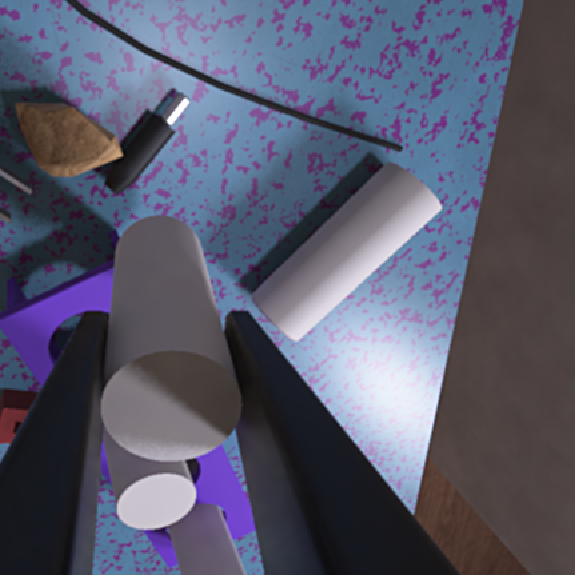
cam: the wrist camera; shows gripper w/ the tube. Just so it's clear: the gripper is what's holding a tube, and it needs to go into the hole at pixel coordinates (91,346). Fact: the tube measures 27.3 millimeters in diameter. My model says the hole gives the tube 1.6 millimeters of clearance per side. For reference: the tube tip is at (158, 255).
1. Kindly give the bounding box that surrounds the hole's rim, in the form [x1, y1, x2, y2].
[48, 310, 132, 380]
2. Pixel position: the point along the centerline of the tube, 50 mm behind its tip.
(165, 339)
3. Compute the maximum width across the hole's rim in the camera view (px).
85 px
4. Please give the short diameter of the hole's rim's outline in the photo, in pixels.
69 px
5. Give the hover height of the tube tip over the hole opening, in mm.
8 mm
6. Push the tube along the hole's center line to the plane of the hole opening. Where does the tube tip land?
(152, 244)
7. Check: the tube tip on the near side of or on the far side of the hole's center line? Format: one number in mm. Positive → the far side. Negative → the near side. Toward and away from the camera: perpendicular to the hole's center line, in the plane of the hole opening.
-31
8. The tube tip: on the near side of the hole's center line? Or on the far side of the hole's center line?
Near side
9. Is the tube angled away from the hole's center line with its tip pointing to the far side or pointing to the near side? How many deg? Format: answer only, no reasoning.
Far side, 6 degrees
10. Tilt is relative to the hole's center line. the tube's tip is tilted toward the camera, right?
no
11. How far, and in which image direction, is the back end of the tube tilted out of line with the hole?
10° to the left
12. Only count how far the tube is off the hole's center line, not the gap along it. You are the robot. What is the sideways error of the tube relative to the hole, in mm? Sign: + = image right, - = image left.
+32 mm
